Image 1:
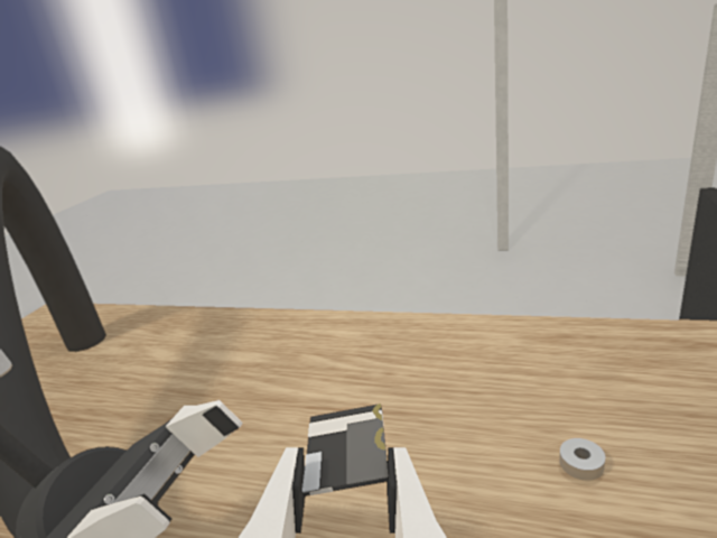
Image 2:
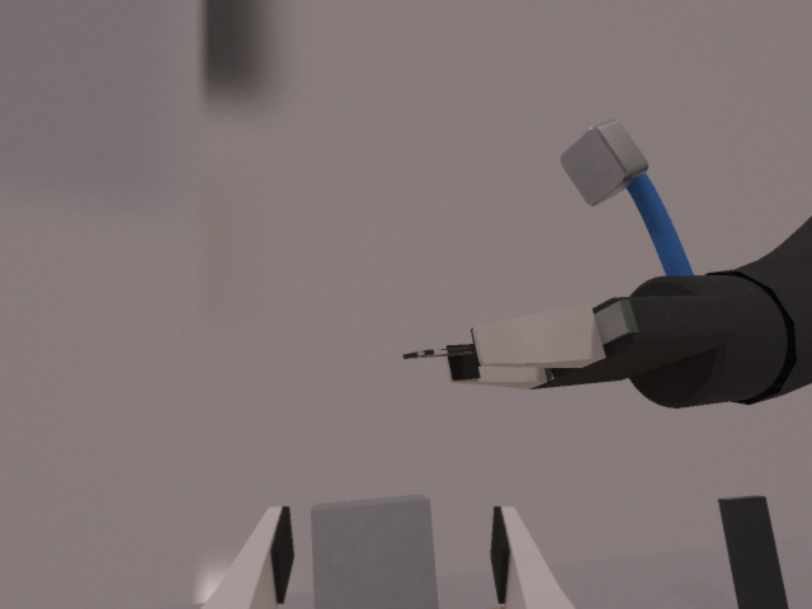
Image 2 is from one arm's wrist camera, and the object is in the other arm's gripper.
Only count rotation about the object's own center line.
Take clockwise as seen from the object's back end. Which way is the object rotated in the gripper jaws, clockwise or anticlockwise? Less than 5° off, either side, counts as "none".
Anticlockwise
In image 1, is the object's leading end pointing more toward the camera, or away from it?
Away
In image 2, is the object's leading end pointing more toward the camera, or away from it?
Toward
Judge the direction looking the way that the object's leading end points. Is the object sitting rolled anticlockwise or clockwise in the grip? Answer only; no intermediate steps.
Anticlockwise
